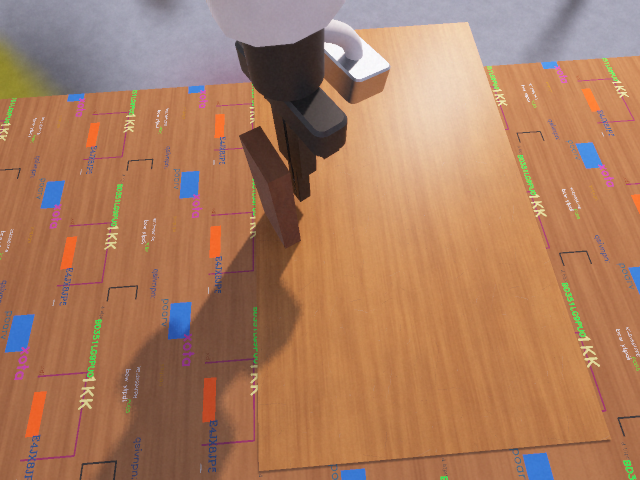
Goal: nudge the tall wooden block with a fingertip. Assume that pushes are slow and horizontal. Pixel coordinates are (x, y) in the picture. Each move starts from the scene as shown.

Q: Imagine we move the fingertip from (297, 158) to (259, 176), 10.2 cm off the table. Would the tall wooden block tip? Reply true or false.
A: true

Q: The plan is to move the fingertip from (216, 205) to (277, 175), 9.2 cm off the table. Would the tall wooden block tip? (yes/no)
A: yes

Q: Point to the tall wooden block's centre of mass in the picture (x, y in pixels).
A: (274, 196)
